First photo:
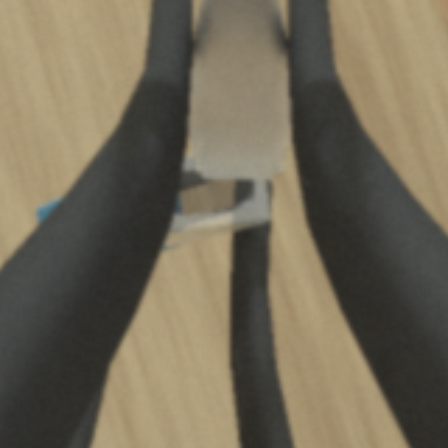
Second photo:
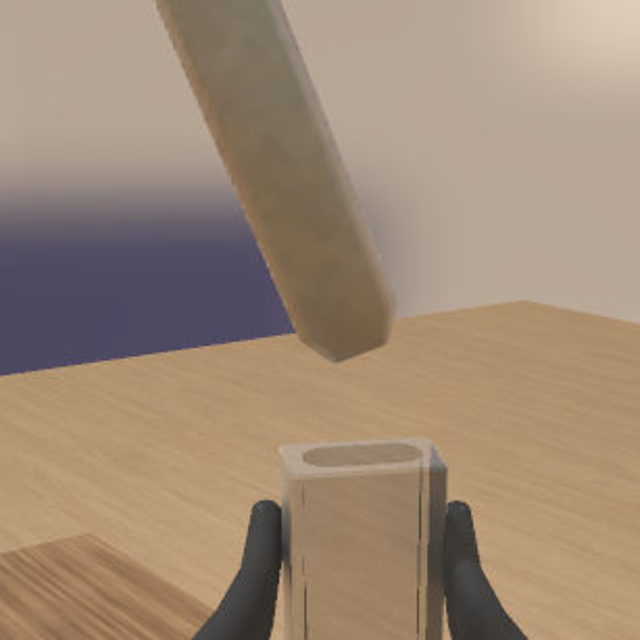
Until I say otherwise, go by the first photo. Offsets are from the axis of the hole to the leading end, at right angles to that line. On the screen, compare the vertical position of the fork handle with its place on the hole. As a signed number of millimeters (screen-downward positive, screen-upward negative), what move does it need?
+1.8 mm
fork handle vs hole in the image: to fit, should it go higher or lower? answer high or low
low
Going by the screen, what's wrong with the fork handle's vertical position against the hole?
It's high
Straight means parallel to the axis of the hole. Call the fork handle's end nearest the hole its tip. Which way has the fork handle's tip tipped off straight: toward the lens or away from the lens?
Away from the lens, by 20°.
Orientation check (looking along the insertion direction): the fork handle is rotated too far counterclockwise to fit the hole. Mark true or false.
False
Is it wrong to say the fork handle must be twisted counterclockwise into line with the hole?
No
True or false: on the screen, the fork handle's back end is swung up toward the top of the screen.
True
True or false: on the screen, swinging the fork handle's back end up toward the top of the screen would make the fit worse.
True
